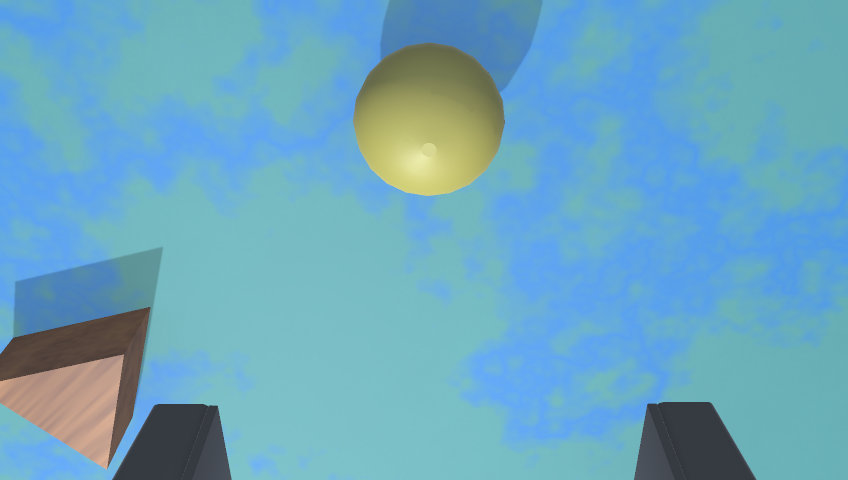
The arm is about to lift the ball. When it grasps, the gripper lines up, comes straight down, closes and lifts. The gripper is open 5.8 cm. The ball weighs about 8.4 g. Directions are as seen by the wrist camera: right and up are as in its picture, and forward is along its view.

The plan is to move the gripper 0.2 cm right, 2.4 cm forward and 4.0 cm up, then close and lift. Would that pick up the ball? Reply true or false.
false

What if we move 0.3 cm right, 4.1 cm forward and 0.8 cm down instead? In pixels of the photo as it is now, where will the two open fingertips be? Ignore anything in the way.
(299, 442) and (595, 441)

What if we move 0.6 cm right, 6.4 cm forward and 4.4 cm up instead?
(325, 185) and (582, 183)

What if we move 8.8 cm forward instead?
(316, 362) and (541, 361)

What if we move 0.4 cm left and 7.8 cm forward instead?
(294, 366) and (530, 365)

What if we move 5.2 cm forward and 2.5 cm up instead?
(291, 269) and (567, 268)
